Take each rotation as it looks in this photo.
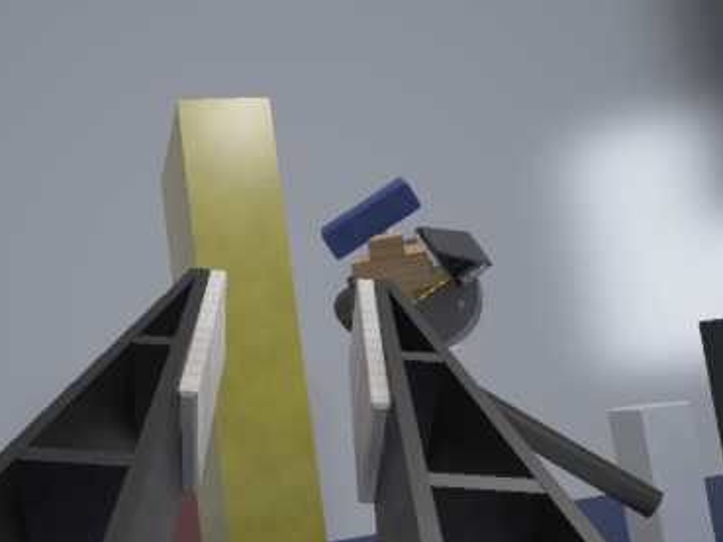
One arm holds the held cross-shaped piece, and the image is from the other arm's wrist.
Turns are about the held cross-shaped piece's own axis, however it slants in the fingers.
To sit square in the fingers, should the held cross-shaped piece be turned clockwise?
no
